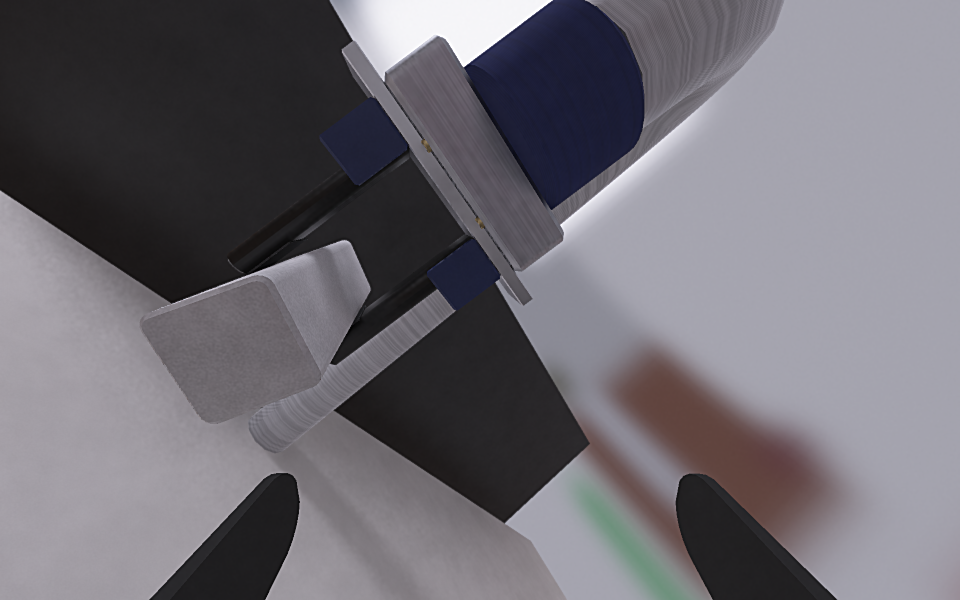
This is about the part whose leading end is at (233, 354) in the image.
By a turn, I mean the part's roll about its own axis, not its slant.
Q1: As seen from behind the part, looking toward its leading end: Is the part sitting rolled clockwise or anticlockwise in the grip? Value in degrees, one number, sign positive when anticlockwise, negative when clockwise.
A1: 16.8
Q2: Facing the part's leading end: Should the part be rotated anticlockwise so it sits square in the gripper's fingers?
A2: Yes
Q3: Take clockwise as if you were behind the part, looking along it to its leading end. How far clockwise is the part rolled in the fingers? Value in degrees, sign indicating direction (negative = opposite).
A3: -16.8
